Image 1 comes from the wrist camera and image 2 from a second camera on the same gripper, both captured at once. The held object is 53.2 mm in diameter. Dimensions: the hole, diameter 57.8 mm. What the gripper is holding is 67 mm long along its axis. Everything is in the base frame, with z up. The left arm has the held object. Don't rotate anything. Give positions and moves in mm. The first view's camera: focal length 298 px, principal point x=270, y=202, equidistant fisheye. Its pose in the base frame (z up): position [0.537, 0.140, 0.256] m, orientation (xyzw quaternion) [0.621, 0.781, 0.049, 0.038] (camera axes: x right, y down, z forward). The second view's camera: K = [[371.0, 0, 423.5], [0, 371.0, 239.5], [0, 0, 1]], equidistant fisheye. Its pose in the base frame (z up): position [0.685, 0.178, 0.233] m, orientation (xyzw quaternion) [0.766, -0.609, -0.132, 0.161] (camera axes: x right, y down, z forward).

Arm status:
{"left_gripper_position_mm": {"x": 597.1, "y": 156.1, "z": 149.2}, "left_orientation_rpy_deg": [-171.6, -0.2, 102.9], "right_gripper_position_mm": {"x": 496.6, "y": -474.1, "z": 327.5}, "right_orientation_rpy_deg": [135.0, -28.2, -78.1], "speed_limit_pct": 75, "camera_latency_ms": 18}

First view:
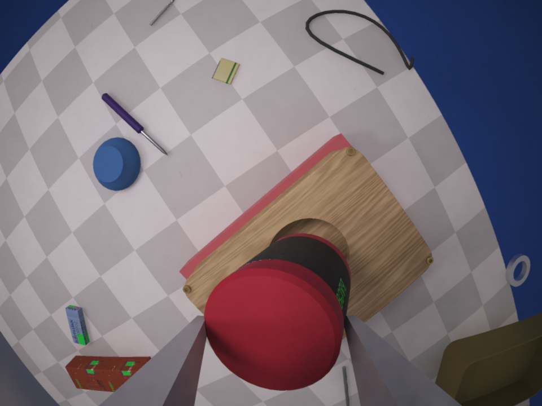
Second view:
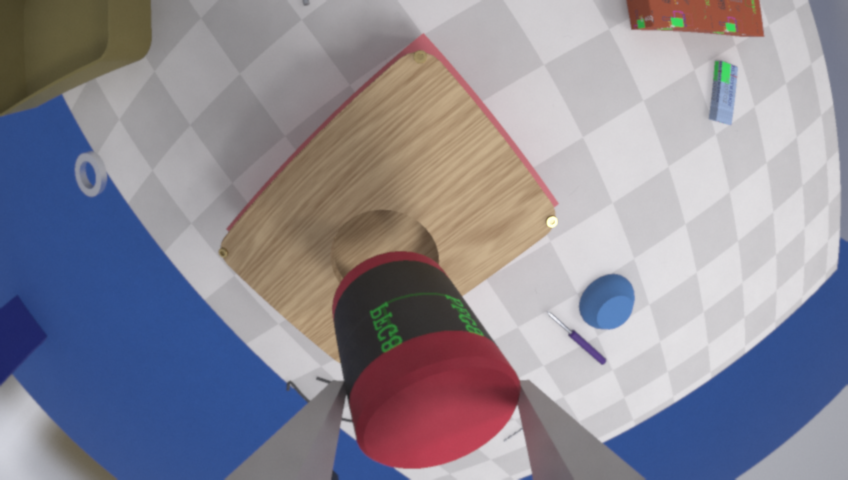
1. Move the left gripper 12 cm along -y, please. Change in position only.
{"x": 0.0, "y": -120.0, "z": 0.0}
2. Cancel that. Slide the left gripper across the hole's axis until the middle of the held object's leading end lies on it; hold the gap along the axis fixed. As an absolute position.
{"x": 596.3, "y": 163.5, "z": 149.2}
